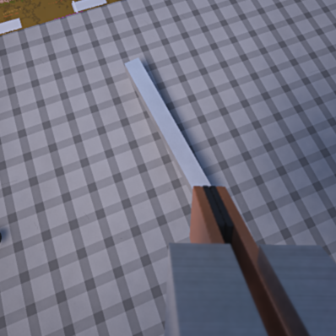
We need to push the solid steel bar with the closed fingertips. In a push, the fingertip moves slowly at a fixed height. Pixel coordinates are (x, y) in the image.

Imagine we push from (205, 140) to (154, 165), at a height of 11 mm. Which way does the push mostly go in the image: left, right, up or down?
left

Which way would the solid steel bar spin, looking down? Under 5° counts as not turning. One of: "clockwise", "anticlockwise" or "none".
clockwise
